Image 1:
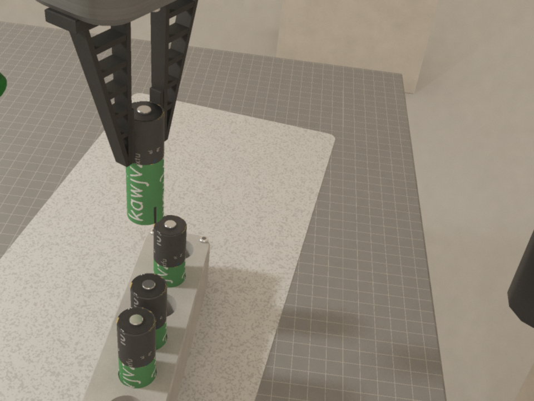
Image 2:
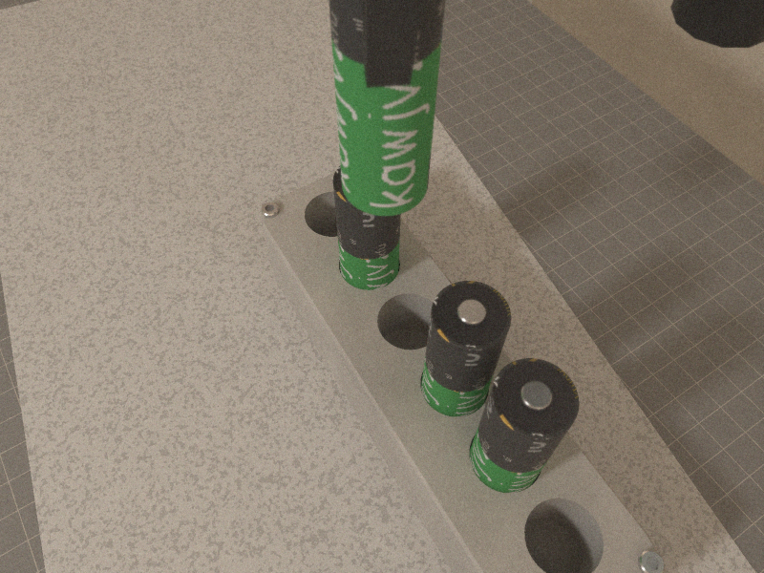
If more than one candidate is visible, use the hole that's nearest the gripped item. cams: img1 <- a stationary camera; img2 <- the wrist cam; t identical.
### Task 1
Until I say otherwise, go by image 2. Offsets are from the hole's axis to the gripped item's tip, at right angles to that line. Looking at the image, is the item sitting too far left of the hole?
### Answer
Yes
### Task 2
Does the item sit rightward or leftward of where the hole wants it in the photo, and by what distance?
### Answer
Leftward, 9 mm
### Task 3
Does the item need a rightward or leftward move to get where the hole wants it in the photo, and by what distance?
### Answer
Rightward, 9 mm
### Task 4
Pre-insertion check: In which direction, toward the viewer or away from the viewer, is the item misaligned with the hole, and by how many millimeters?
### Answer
Toward the viewer, 3 mm
